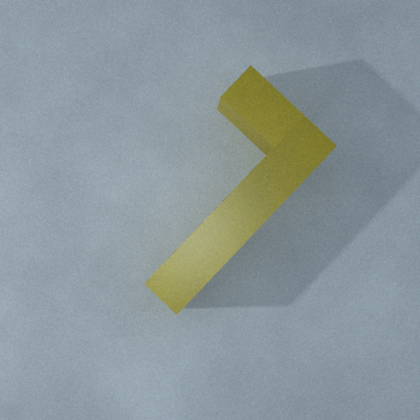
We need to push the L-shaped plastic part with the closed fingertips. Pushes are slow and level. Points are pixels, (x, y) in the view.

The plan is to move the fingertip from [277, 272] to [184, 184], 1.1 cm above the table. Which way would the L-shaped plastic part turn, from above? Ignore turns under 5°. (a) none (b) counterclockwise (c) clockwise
c
